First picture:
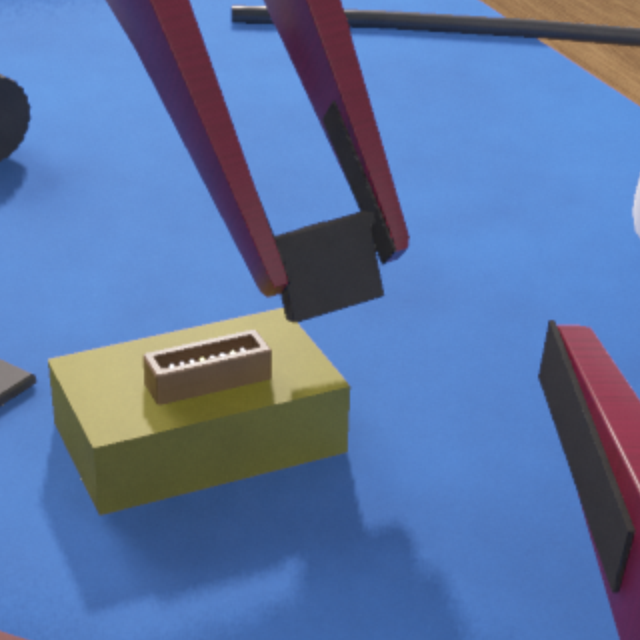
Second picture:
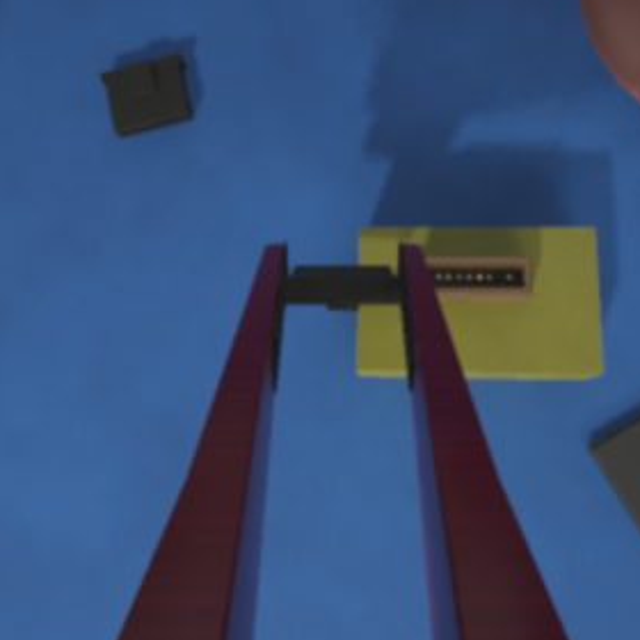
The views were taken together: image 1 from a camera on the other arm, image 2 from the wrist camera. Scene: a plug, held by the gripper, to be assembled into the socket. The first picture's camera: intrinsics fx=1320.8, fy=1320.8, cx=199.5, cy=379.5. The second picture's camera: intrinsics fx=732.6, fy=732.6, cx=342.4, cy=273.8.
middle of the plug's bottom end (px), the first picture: [335, 308]
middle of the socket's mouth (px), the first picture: [207, 351]
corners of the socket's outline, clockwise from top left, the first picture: [151, 355], [251, 333], [262, 347], [161, 370]
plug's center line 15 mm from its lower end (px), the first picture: [319, 231]
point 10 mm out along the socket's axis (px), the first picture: [206, 304]
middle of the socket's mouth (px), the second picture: [474, 275]
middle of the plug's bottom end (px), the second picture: [342, 275]
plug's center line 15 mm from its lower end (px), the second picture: [342, 289]
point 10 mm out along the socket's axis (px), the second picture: [480, 263]
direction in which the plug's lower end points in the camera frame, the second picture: [0.00, -0.17, 0.99]
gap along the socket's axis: 2 mm
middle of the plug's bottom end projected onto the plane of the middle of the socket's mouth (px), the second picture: [343, 278]
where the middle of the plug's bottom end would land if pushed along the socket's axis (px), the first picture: [335, 320]
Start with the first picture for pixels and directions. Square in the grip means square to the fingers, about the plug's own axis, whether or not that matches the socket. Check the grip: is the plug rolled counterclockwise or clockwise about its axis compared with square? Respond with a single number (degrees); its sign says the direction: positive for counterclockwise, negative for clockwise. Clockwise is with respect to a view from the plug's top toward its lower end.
0
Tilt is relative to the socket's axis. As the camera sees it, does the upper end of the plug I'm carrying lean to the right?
No
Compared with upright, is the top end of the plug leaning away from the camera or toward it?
away
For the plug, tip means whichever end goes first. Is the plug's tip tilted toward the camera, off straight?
Yes.
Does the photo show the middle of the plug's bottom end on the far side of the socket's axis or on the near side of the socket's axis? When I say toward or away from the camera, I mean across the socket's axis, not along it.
far side
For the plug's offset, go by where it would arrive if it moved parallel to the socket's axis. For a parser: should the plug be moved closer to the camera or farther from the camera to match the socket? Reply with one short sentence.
It should be moved closer to the camera.
